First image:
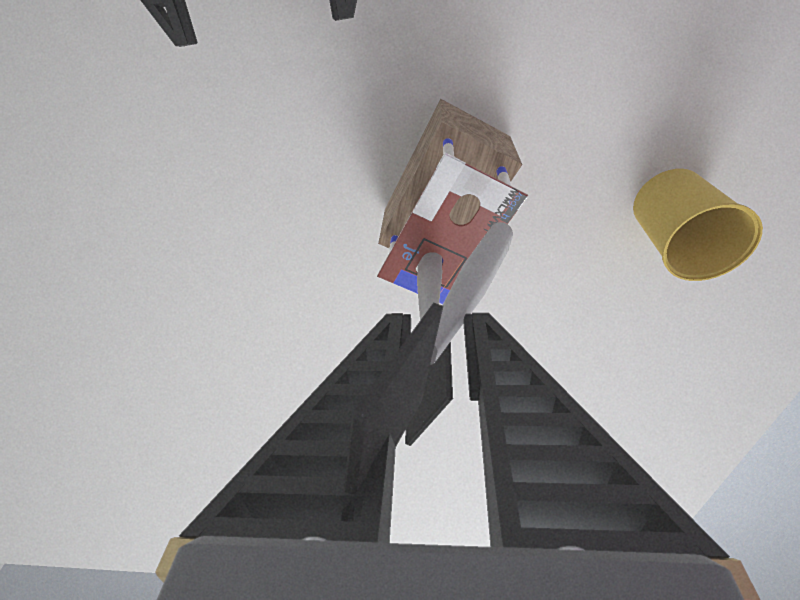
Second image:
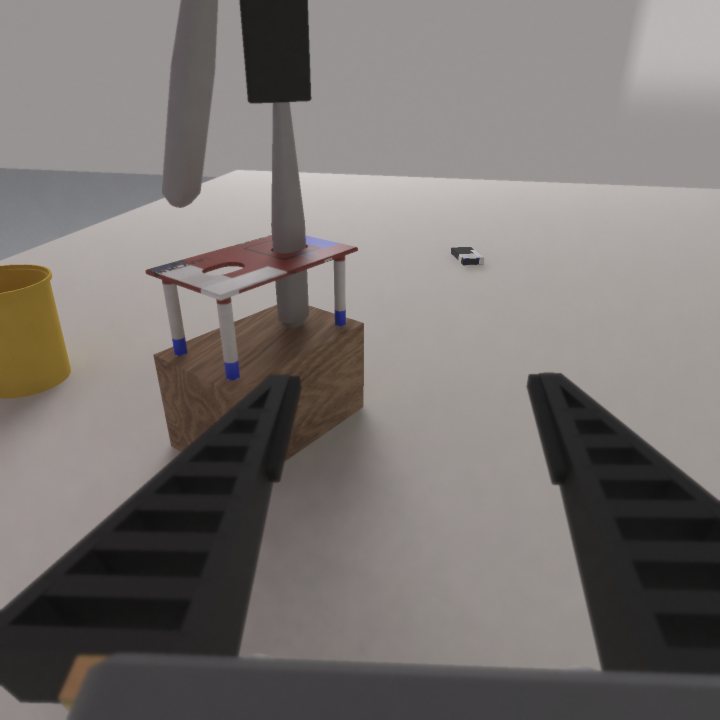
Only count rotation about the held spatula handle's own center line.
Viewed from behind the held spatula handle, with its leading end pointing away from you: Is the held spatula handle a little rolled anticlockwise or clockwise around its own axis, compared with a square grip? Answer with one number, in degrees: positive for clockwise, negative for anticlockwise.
+12
